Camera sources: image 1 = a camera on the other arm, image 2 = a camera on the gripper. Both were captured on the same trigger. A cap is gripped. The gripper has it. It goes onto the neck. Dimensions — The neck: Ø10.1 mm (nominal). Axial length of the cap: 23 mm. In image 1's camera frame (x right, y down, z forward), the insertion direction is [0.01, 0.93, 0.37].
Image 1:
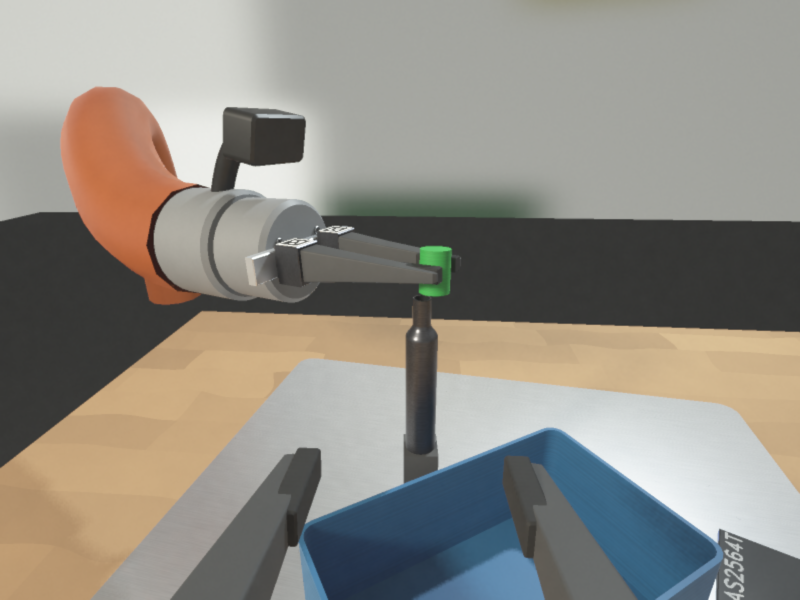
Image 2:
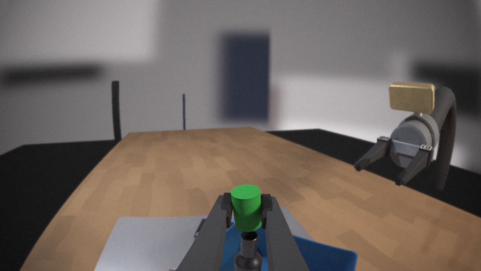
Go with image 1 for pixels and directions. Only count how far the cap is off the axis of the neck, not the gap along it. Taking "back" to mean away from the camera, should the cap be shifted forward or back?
back
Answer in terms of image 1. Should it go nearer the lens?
No
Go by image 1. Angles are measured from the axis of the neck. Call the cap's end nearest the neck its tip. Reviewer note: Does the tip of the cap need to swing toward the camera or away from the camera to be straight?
The tip needs to swing 6° away from the camera.
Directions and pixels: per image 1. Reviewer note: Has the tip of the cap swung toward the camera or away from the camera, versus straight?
The tip has swung 6° toward the camera.
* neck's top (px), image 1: (422, 297)
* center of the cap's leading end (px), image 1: (434, 292)
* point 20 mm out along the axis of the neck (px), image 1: (422, 261)
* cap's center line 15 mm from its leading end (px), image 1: (435, 264)
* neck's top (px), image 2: (249, 235)
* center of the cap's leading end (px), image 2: (248, 223)
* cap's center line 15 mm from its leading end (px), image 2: (246, 203)
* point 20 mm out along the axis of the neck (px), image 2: (251, 207)
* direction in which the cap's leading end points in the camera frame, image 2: [0.08, 0.97, 0.22]
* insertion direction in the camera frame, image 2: [-0.02, 0.98, 0.19]
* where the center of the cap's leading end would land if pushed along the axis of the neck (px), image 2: (248, 228)
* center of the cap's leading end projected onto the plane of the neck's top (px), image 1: (434, 299)
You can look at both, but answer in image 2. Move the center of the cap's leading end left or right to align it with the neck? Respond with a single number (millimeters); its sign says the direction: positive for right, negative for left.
+1
